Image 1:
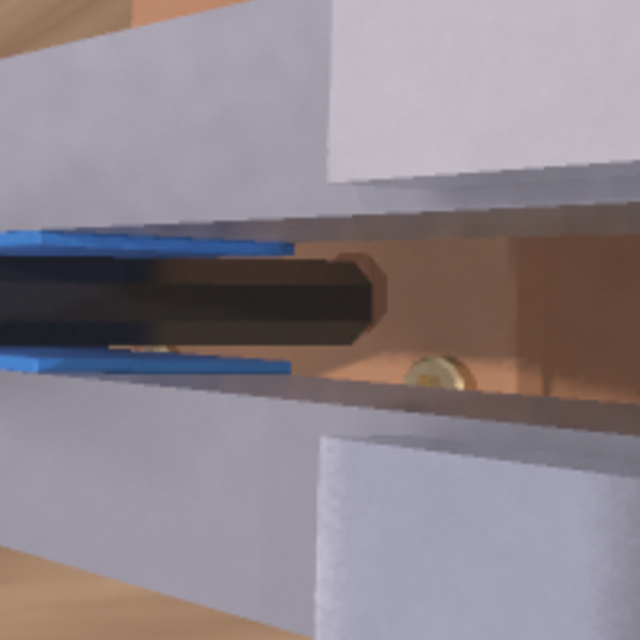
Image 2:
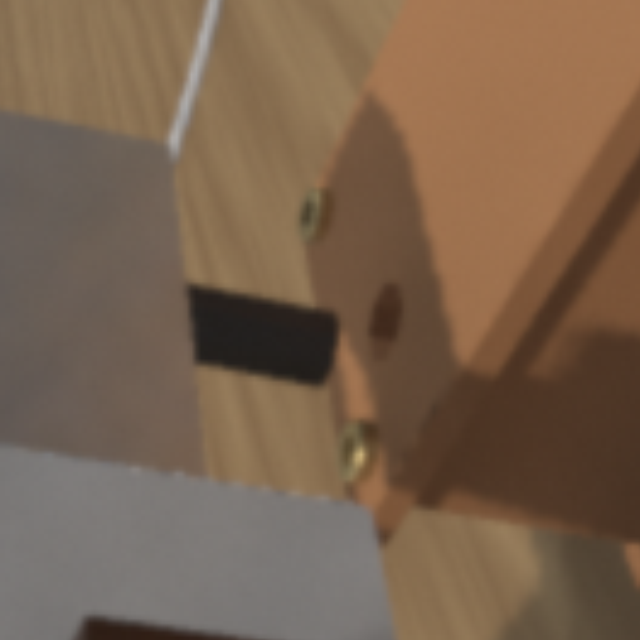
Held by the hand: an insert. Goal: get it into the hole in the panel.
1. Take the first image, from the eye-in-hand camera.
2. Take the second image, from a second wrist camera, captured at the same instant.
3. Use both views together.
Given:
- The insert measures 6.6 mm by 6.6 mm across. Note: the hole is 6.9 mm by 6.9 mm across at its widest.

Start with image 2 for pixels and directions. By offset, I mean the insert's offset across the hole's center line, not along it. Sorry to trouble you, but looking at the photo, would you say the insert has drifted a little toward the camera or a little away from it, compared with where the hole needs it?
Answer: toward

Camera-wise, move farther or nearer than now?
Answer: Farther

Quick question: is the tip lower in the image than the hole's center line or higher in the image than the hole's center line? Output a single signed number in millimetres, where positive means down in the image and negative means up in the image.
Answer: 3.3

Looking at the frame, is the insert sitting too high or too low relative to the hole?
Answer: Too low
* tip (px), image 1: [340, 302]
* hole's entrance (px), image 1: [352, 294]
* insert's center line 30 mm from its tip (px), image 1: [13, 301]
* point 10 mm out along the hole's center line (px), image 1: [257, 293]
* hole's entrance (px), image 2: [384, 321]
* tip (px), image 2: [325, 349]
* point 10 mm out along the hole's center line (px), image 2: [275, 301]
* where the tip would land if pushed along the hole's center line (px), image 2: [389, 361]
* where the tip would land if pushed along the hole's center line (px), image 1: [395, 302]
